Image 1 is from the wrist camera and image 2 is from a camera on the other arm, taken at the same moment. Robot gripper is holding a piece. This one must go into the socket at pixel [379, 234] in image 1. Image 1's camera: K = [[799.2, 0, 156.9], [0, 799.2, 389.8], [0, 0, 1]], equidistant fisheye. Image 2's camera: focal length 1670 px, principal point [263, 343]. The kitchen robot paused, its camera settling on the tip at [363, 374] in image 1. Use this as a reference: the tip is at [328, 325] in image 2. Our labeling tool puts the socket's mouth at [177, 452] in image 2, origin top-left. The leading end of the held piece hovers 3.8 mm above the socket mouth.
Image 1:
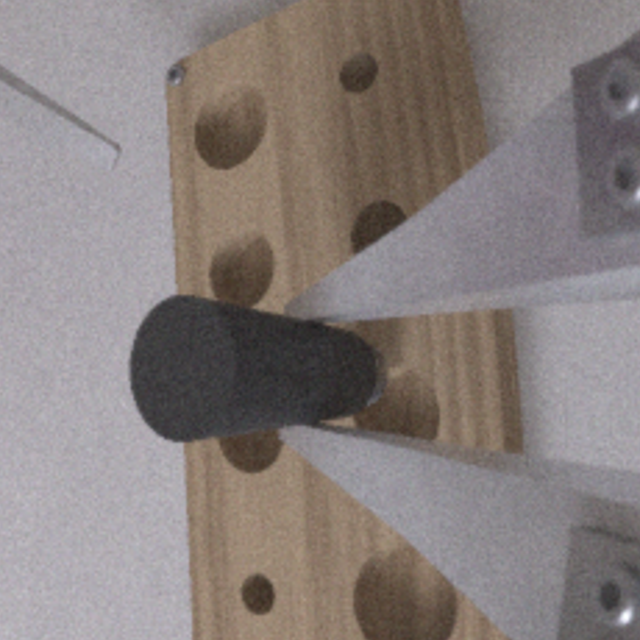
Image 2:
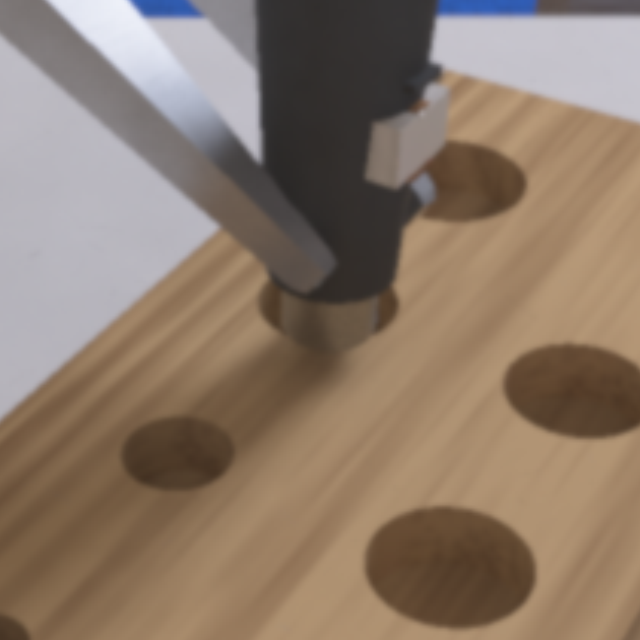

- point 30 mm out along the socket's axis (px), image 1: [306, 206]
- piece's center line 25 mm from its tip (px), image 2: [336, 183]
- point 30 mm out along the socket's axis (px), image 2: [170, 279]
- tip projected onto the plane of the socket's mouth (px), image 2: [327, 345]
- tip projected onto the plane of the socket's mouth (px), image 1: [371, 375]
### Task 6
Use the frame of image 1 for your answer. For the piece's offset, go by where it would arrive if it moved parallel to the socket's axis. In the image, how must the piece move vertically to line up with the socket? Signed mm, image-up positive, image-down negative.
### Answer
+32.6 mm
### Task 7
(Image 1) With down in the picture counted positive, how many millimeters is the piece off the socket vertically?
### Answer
32.6 mm
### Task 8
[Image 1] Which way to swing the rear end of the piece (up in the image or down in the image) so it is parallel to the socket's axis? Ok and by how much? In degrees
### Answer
up, 2°
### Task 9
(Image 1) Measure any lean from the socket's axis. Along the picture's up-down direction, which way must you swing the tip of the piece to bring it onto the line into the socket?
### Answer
Downward
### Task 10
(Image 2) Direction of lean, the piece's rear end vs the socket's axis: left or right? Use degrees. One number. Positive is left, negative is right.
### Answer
-1
